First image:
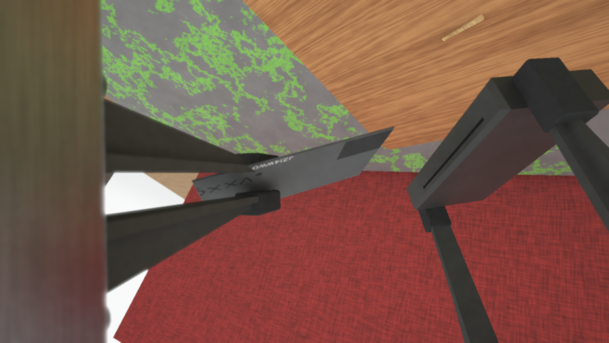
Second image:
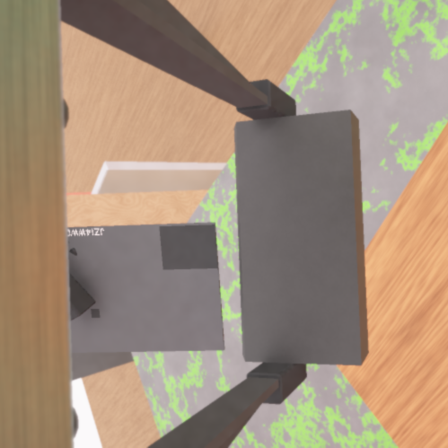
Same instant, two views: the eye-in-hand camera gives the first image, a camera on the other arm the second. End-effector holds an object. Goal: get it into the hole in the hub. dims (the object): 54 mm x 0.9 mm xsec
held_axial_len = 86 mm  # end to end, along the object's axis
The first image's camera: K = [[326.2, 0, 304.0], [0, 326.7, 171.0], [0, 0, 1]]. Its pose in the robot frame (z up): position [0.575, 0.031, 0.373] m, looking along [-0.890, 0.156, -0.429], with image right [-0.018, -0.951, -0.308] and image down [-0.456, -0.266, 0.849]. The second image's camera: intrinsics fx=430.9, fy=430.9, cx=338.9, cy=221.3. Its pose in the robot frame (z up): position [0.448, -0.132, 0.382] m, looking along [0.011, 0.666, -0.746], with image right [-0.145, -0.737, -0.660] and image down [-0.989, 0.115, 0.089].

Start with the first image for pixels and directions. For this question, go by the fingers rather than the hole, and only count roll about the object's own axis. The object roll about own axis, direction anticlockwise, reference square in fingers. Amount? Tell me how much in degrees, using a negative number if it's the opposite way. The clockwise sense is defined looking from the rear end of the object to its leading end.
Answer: 22
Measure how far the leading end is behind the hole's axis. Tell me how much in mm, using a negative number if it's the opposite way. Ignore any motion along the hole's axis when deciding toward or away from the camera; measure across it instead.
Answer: 30.5
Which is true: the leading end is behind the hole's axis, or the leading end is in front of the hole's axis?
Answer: behind
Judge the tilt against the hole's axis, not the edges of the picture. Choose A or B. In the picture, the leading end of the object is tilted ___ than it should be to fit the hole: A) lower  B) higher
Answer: B
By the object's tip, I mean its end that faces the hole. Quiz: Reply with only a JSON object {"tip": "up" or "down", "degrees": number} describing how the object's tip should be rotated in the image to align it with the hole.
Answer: {"tip": "down", "degrees": 9}
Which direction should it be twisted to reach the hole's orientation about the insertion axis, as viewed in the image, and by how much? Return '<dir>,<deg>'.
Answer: counterclockwise,8
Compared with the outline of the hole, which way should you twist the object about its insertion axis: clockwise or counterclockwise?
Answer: Twist it counterclockwise.
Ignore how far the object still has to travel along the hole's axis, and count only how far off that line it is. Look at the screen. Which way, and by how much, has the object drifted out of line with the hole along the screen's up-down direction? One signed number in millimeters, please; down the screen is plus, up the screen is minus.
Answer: -6.5 mm
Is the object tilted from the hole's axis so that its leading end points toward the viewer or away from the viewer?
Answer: away
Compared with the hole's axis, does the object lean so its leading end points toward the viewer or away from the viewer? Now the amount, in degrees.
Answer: 5° away
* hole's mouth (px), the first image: x=448, y=159
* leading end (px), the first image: x=374, y=154
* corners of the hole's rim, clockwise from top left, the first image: x=481, y=119, x=482, y=121, x=424, y=188, x=423, y=186
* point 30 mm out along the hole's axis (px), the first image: x=381, y=167
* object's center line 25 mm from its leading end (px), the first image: x=329, y=167
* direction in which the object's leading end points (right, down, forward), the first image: [0.93, -0.26, 0.24]
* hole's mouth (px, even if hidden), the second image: x=241, y=228
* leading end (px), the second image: x=220, y=287
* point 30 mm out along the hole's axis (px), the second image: x=167, y=232
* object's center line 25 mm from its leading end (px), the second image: x=161, y=288
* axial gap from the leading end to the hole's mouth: 20.7 mm
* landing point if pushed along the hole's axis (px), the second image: x=267, y=286
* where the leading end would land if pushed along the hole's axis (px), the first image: x=412, y=149
